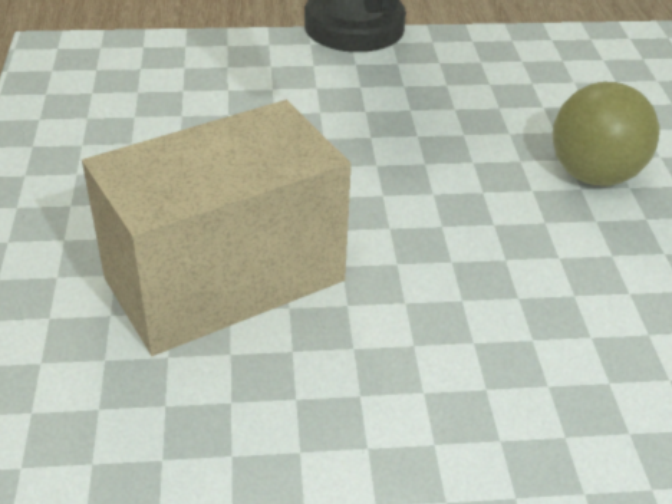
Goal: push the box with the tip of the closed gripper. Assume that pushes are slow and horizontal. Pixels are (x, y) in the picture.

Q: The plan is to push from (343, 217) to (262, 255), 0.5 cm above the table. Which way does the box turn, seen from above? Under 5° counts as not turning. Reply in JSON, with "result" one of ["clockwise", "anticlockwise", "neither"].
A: {"result": "neither"}
